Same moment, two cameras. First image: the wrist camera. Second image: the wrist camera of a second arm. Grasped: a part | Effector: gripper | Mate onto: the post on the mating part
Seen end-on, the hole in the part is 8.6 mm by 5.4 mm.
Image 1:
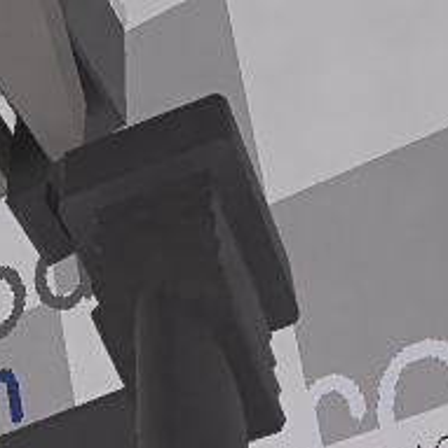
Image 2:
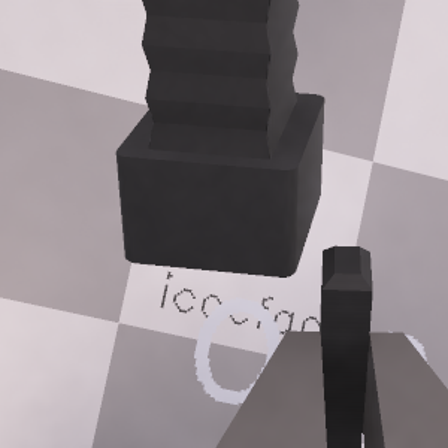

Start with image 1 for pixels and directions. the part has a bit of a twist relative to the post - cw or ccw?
cw

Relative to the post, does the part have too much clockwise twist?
Yes.

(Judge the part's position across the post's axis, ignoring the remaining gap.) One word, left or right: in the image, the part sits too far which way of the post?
right

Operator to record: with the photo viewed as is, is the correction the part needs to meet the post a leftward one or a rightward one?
Leftward

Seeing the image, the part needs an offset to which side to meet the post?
The left

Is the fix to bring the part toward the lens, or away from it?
Away from the lens, 2.4 mm.
